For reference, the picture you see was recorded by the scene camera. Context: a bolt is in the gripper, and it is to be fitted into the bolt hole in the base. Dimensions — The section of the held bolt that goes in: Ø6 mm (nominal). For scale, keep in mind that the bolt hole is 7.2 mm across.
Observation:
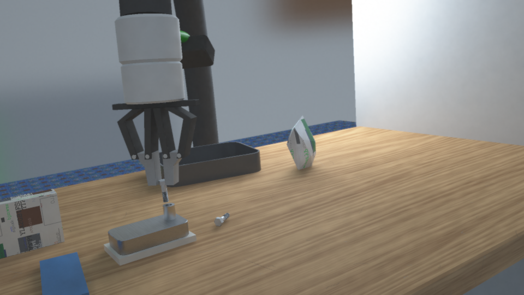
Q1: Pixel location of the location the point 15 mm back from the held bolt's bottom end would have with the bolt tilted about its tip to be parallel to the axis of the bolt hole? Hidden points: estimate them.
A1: (164, 188)
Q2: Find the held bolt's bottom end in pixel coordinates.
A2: (166, 201)
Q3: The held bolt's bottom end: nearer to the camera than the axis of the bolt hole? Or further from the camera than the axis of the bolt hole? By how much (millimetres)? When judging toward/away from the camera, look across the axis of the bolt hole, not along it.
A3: Unclear from this view: probably between 2.0 mm further and 17.0 mm further. I'd look again from closer, or from another side.
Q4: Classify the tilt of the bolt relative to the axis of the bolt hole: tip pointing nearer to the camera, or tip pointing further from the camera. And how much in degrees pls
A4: Unclear from this view: probably between 30 deg nearer and 5 deg further. A closer look or another angle would help.
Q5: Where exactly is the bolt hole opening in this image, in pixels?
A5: (168, 204)
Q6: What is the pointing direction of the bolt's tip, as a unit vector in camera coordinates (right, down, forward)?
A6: [0.10, 0.97, 0.20]
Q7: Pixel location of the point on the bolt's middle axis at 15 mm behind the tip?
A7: (164, 188)
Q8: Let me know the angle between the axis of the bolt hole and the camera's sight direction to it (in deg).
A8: 73 deg
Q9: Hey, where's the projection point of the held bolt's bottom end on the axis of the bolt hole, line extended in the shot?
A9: (168, 203)
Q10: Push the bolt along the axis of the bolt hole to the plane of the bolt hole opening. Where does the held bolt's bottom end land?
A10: (166, 203)
